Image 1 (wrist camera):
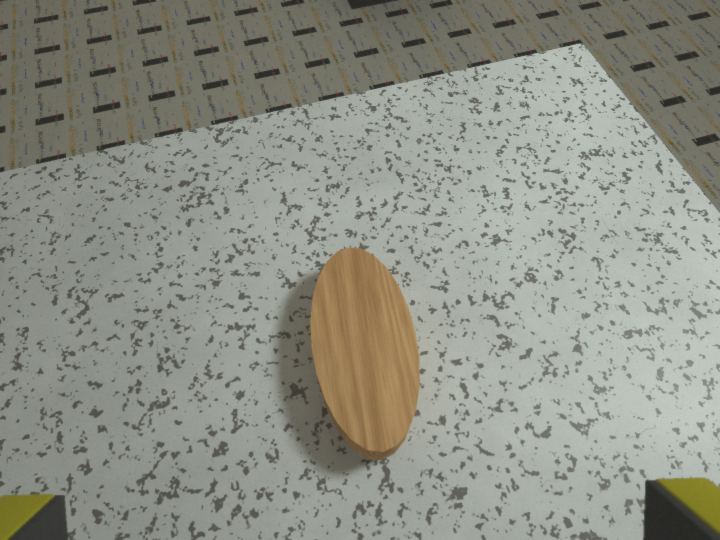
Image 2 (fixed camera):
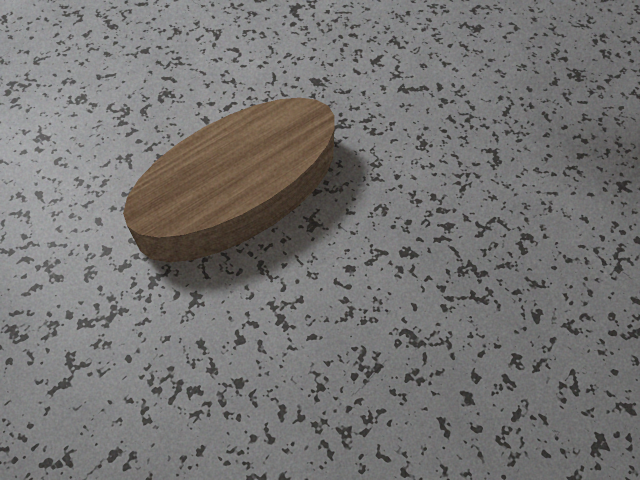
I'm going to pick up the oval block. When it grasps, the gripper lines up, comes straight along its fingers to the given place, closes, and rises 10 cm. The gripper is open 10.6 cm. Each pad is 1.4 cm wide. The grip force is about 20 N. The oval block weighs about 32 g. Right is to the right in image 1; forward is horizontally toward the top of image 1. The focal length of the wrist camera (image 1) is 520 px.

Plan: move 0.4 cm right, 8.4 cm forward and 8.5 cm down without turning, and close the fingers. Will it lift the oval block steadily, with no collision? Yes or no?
No

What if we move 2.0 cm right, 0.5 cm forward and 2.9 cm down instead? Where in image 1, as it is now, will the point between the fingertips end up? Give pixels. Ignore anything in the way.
(442, 506)
